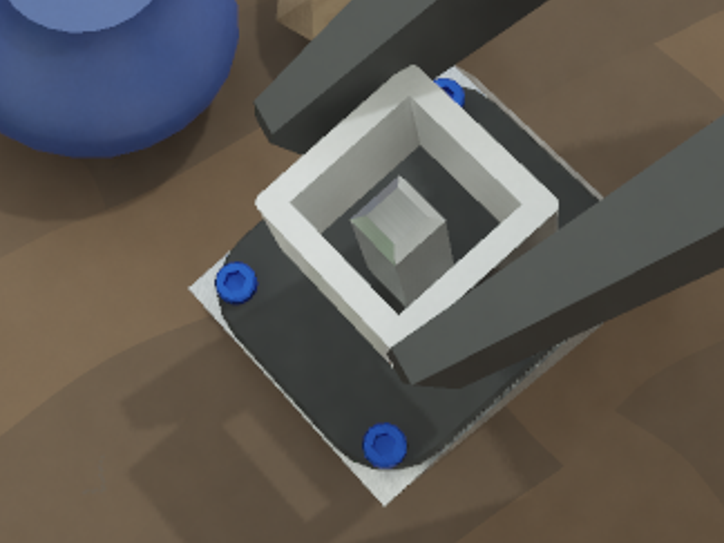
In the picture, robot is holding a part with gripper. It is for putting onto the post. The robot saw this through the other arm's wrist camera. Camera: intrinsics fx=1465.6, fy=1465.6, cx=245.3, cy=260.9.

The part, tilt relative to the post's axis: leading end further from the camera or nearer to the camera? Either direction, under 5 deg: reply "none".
none
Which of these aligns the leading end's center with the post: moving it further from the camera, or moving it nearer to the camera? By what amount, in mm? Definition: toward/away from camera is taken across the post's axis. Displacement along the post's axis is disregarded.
Further, 5.4 mm
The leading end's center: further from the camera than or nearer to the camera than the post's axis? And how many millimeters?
Nearer, 5.4 mm
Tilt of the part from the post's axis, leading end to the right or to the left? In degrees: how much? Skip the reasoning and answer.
Right, 0.4 deg
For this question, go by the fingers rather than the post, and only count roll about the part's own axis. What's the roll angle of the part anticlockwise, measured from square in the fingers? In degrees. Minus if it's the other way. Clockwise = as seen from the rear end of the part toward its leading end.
14.0
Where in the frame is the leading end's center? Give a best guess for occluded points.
[415, 244]
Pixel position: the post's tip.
[396, 216]
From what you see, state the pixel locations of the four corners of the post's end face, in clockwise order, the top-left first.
[366, 215], [397, 187], [426, 216], [394, 244]
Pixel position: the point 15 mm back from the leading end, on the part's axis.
[405, 207]
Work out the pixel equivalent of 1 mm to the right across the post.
7.6
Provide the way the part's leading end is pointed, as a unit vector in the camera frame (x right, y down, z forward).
[0.19, 0.29, 0.94]
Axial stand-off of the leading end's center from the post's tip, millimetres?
2.6 mm
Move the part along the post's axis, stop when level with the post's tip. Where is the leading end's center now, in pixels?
[417, 250]
